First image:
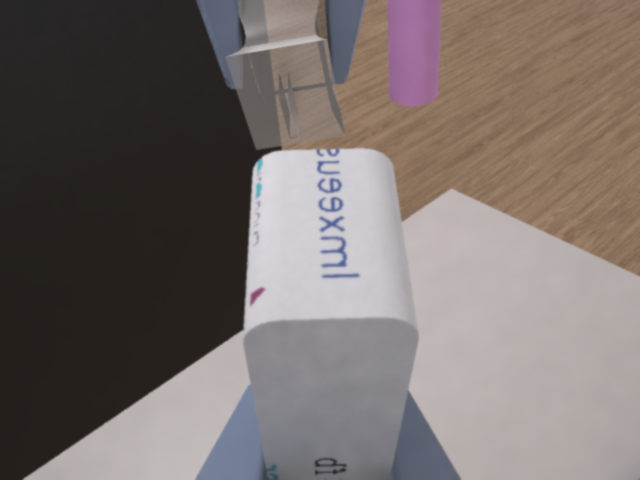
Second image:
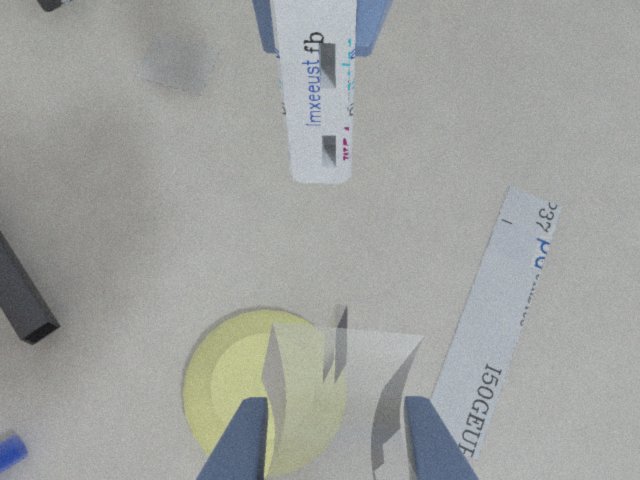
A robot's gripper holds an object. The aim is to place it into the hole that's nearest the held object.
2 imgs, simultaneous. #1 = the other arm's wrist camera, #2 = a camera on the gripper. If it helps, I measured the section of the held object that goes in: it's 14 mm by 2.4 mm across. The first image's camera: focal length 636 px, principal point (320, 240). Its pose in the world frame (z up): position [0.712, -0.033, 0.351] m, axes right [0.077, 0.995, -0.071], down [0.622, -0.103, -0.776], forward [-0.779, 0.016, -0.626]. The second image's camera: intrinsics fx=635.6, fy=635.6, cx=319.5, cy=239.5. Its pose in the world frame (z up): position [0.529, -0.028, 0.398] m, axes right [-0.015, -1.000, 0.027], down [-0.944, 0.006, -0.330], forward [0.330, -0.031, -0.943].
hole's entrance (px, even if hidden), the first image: (308, 338)
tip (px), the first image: (288, 119)
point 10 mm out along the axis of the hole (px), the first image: (307, 297)
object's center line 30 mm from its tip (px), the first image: (289, 55)
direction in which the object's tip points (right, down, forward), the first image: [0.03, 0.76, -0.65]
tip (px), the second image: (335, 317)
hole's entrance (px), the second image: (327, 66)
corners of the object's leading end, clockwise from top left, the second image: (335, 303), (347, 304), (335, 329), (325, 328)
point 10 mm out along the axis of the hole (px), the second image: (326, 95)
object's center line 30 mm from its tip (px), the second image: (331, 470)
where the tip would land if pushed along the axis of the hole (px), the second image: (343, 68)
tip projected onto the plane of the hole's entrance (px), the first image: (287, 340)
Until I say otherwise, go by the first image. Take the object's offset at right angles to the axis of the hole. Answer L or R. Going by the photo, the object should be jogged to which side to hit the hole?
R
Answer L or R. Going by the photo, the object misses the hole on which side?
L
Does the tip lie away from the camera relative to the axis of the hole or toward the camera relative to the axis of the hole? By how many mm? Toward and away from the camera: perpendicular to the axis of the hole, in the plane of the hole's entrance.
away, 0.7 mm
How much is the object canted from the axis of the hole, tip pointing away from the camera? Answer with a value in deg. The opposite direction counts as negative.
0
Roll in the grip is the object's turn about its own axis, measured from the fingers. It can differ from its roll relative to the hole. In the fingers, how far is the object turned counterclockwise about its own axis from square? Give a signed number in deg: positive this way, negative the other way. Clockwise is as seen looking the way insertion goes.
-10
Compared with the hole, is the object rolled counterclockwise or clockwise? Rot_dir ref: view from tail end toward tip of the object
clockwise
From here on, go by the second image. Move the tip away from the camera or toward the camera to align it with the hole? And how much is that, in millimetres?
toward, 0.5 mm
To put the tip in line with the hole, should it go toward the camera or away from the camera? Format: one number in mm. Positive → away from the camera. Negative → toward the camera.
-0.5
